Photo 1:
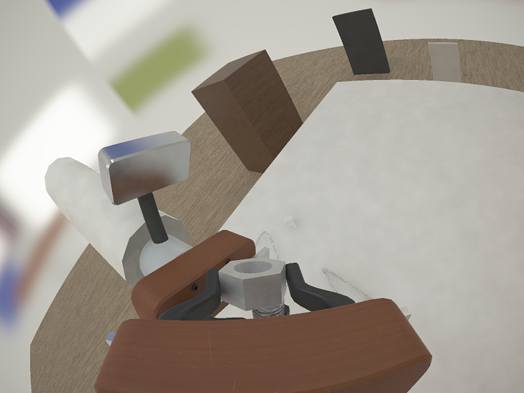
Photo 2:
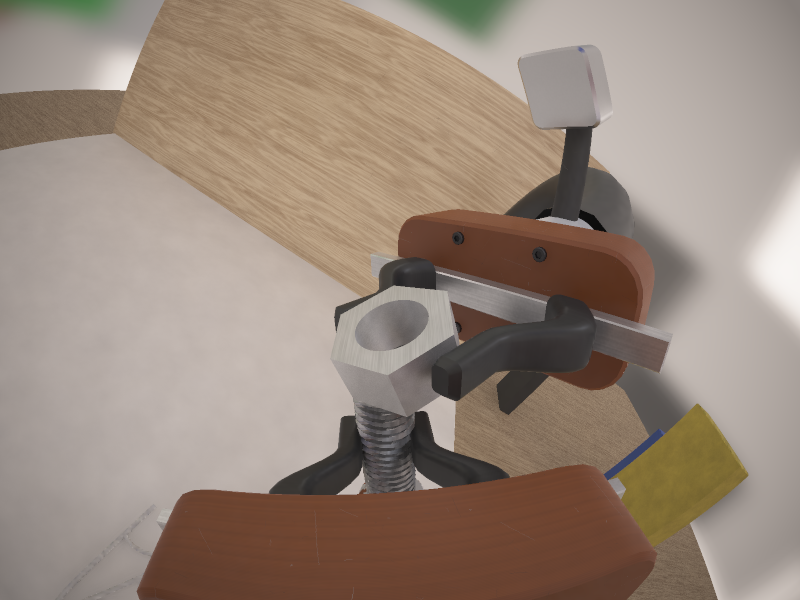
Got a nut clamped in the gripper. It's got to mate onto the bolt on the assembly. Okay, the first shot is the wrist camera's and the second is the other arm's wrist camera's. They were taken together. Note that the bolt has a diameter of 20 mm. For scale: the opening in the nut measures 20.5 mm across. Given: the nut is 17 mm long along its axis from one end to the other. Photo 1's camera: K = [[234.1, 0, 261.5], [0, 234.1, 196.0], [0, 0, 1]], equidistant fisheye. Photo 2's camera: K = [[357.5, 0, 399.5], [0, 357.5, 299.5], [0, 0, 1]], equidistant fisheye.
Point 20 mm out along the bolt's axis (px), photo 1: (266, 273)
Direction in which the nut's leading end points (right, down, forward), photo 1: [0.06, 1.00, 0.02]
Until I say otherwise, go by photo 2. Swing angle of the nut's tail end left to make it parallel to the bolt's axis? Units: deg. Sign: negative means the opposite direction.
-14.5
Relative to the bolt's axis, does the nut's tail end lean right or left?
Left
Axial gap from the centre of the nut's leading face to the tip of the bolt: 8.2 mm
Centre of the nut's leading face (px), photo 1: (255, 295)
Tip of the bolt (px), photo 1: (267, 299)
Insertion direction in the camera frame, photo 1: [0.05, 0.94, 0.34]
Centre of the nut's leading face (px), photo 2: (407, 366)
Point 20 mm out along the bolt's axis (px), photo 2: (378, 329)
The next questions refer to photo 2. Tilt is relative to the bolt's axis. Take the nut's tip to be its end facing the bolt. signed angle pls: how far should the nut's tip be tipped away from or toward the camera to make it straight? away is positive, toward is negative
-12.0°
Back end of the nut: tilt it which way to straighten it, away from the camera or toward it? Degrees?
Away from the camera, 12.0°
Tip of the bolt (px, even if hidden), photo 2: (382, 385)
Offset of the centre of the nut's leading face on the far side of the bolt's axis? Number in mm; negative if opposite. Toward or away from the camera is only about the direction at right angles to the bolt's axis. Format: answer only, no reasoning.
-2.4
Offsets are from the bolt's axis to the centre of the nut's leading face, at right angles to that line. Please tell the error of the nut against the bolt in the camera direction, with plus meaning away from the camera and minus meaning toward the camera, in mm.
-2.4 mm
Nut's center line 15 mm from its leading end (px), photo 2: (393, 329)
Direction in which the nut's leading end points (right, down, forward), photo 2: [0.28, 0.79, 0.55]
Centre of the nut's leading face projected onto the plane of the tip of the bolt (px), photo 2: (408, 389)
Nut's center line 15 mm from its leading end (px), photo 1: (253, 270)
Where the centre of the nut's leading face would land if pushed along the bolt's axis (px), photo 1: (256, 305)
